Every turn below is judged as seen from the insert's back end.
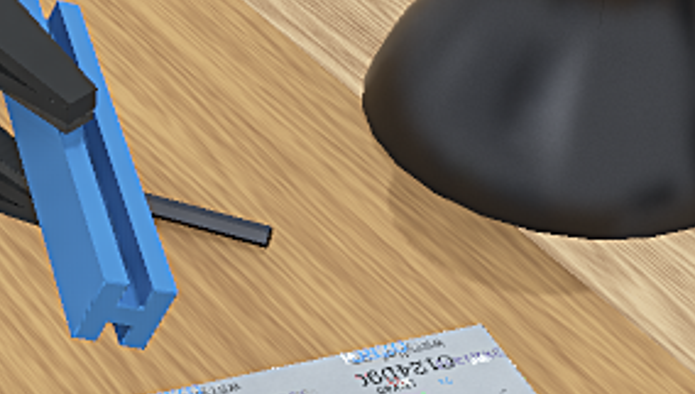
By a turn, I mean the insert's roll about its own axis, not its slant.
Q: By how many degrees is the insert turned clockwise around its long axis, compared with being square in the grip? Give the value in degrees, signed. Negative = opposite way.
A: -20
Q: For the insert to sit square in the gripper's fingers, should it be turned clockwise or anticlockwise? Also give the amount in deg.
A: clockwise, 20°
